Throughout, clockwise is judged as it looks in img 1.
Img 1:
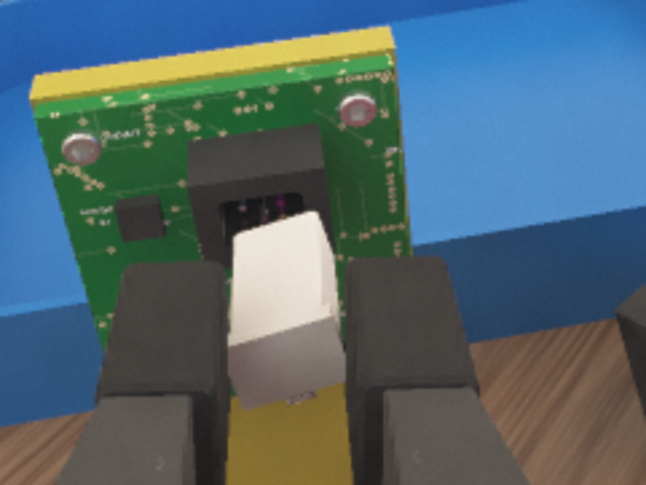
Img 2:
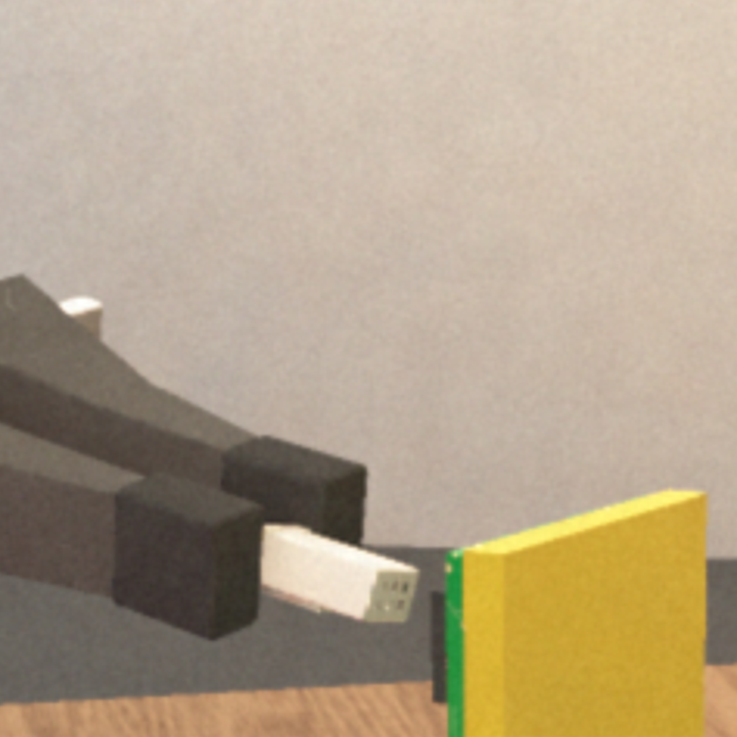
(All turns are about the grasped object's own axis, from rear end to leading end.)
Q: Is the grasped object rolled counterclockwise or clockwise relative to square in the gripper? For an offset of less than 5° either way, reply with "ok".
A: Counterclockwise
